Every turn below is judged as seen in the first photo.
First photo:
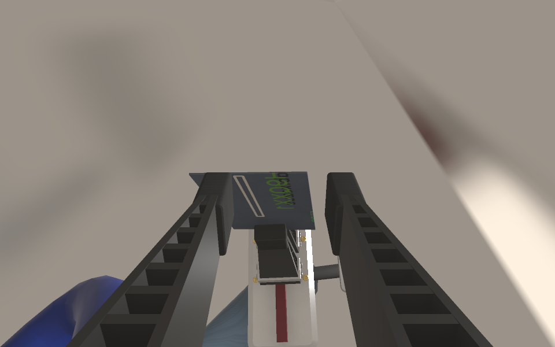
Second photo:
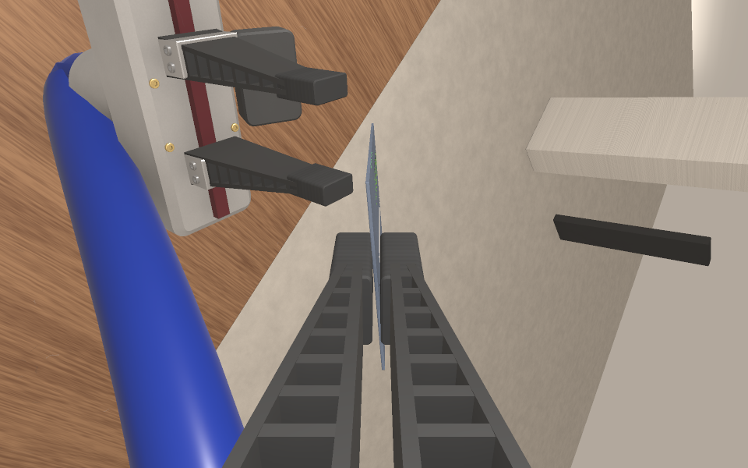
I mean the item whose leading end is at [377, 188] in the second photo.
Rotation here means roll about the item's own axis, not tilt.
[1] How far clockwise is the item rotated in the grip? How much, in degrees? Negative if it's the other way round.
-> 4.4
